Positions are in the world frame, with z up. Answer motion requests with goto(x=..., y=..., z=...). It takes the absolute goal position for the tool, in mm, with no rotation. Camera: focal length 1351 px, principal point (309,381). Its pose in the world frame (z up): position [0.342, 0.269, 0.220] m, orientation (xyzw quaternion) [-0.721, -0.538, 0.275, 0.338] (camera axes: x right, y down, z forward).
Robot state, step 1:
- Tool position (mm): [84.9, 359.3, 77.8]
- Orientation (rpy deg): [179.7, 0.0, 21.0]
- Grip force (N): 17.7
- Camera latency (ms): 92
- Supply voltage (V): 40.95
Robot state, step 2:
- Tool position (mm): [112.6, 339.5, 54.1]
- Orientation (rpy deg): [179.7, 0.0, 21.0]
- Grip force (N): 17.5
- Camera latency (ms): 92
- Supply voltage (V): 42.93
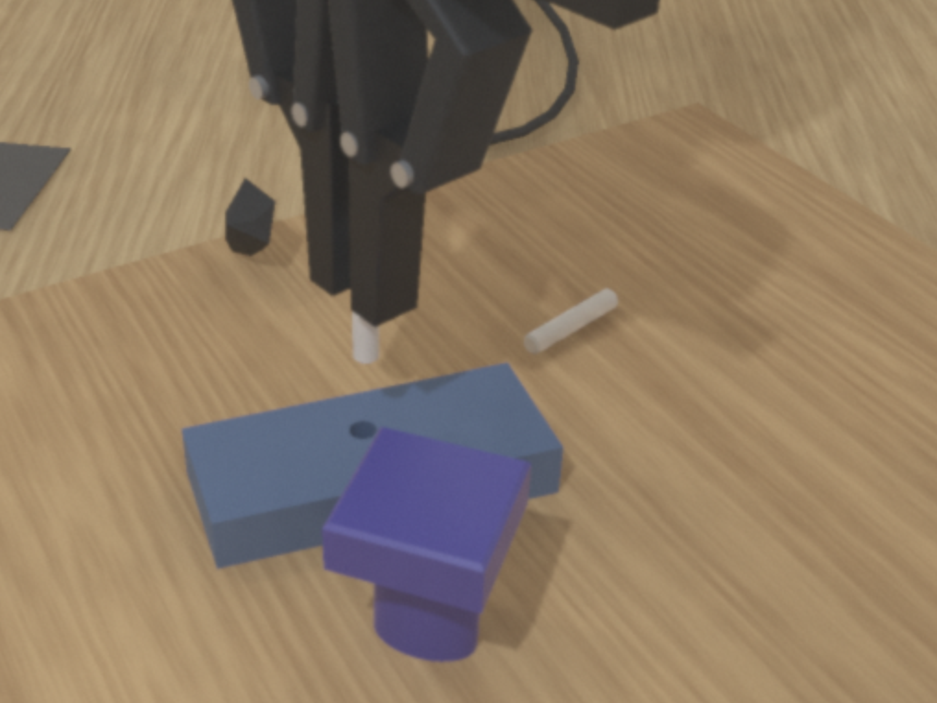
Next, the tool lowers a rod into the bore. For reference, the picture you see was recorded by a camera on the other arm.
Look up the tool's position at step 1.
[84.9, 359.3, 77.8]
